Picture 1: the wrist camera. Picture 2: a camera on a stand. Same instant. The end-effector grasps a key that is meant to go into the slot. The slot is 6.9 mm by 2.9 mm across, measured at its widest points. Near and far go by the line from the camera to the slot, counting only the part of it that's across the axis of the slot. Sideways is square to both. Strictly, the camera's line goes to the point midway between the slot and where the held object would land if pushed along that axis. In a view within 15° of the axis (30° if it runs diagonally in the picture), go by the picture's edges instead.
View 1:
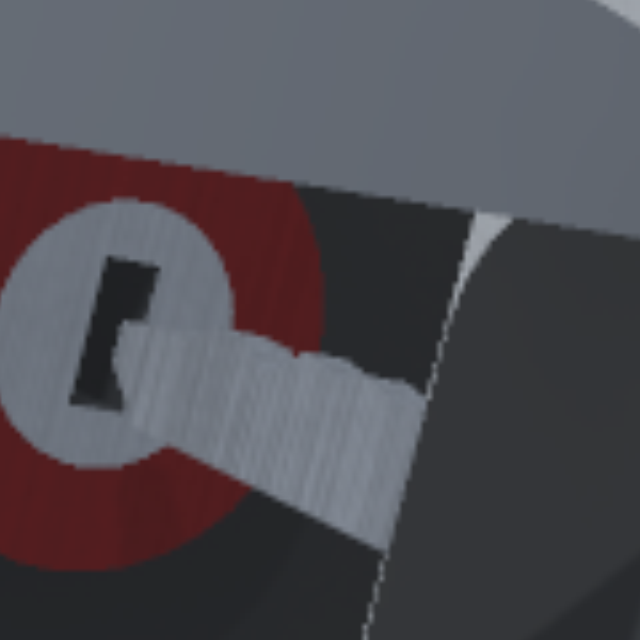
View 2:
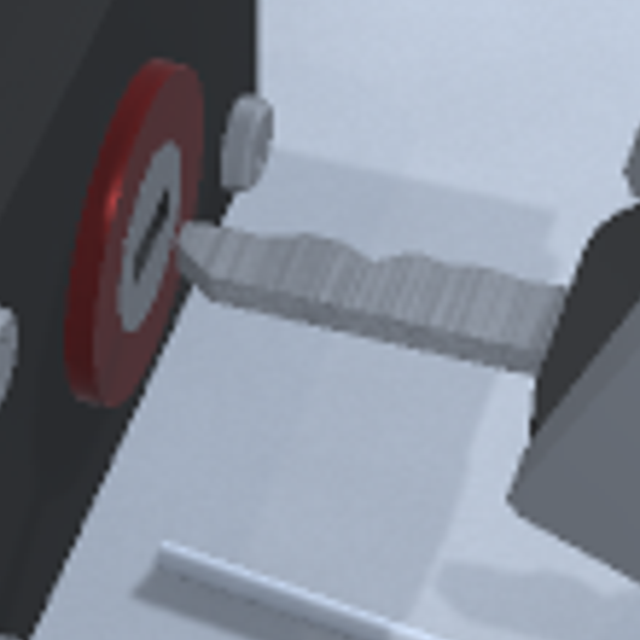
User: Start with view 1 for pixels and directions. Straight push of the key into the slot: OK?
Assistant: Yes. It's lined up and straight, so guide it straight in.

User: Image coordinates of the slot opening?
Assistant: (114, 334)

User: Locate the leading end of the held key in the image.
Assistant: (138, 345)

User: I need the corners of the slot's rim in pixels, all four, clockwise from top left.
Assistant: (105, 255), (160, 266), (122, 413), (67, 404)

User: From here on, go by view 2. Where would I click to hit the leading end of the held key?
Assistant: (180, 245)

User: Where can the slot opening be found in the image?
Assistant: (150, 236)

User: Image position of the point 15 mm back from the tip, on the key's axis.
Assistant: (412, 298)

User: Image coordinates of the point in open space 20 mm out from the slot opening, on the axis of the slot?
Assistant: (459, 307)

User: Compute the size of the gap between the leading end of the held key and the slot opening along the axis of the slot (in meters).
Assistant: 0.002 m

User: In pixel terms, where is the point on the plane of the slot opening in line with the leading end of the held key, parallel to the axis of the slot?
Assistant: (150, 238)

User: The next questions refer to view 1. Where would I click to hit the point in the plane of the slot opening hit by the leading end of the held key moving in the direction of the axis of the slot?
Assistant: (117, 334)
